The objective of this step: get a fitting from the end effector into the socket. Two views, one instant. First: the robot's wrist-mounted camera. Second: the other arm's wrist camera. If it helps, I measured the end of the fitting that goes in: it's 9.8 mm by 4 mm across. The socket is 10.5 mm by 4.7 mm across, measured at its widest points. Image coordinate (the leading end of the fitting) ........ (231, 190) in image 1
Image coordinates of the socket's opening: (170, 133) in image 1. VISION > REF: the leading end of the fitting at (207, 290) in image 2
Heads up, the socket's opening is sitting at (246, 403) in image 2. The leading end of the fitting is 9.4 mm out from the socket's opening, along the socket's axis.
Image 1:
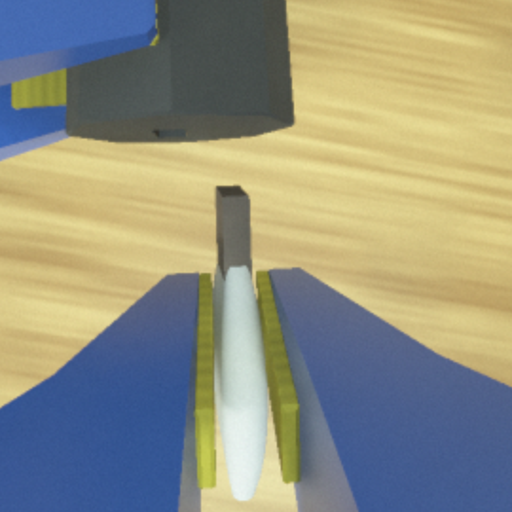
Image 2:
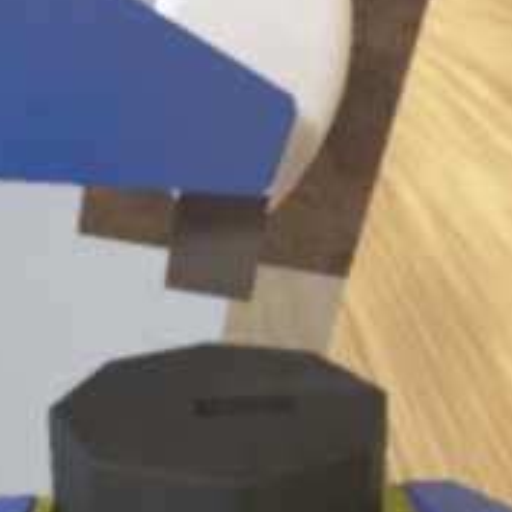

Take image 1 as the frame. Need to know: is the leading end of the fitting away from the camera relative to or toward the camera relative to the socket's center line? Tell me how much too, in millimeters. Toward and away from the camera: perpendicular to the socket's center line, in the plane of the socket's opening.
Toward, 3 mm
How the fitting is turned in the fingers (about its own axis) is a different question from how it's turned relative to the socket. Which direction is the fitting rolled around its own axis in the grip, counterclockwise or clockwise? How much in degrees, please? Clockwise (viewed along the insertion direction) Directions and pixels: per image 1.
Clockwise, 6 degrees
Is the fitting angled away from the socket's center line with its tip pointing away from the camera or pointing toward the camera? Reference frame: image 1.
Toward
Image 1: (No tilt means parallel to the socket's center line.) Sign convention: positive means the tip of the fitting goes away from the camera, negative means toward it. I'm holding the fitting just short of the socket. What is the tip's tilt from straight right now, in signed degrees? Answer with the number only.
-11
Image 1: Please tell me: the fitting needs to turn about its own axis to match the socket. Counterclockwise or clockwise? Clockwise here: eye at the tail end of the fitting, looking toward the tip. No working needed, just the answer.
Counterclockwise
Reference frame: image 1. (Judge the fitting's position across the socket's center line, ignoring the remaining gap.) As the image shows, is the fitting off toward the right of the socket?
Yes
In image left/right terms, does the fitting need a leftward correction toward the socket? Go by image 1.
Yes
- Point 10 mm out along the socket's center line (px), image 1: (171, 197)
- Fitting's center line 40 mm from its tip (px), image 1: (239, 458)
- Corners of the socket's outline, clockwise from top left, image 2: (195, 396), (293, 391), (301, 410), (197, 415)
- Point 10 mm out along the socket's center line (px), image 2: (245, 309)
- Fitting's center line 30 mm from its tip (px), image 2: (254, 16)
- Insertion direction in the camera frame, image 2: [0.02, 0.98, 0.19]
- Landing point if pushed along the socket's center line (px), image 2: (209, 371)
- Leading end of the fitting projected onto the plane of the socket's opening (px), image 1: (228, 128)
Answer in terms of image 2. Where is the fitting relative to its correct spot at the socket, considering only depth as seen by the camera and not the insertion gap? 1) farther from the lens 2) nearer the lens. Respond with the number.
1
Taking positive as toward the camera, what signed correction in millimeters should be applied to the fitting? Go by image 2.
+9 mm
